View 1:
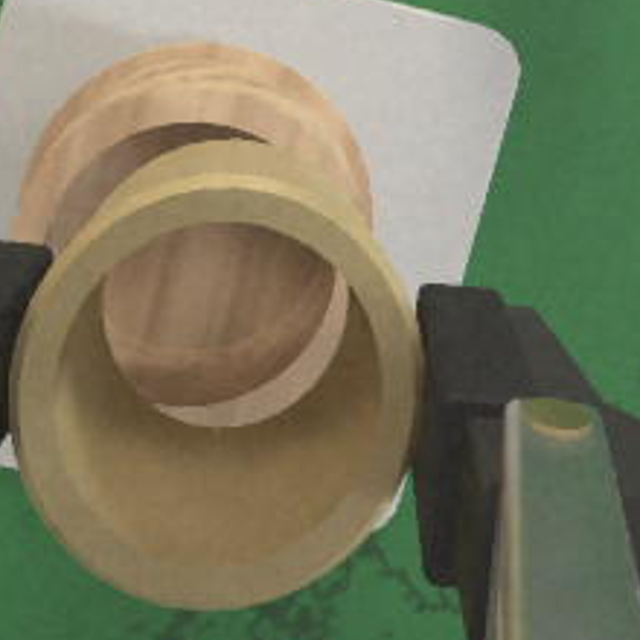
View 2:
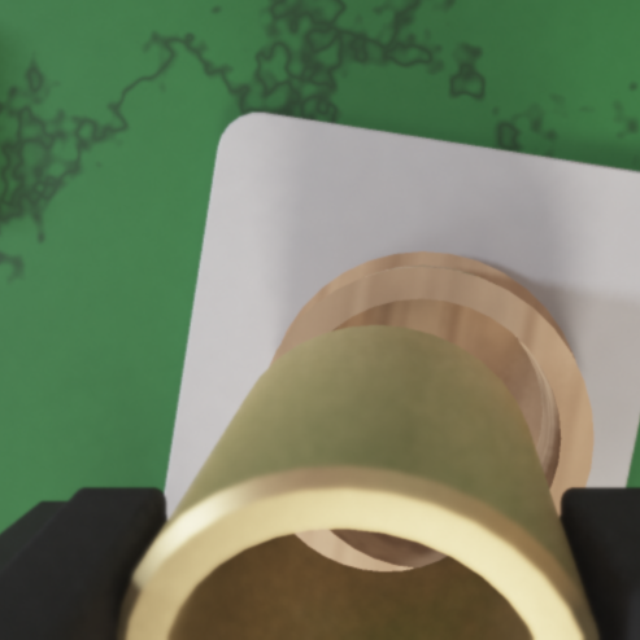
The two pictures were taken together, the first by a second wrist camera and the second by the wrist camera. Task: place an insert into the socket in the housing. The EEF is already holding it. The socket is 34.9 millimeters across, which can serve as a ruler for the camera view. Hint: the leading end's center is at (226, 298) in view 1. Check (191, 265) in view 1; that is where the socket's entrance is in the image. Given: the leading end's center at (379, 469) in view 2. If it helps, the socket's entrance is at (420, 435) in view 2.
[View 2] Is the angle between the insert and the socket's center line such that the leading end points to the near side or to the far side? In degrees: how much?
11 deg to the near side
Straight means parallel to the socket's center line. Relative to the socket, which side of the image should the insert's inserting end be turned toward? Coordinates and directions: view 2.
Right
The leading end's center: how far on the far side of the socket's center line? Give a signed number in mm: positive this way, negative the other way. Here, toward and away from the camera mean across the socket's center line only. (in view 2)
1.7
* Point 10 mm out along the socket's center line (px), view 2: (419, 459)
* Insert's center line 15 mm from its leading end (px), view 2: (369, 555)
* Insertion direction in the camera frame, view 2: [0.10, -0.06, 0.99]
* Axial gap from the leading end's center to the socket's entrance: 10.5 mm
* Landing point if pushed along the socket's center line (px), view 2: (386, 442)
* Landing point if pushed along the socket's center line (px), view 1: (228, 258)
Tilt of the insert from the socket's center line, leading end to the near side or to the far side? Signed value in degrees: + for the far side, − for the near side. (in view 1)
12
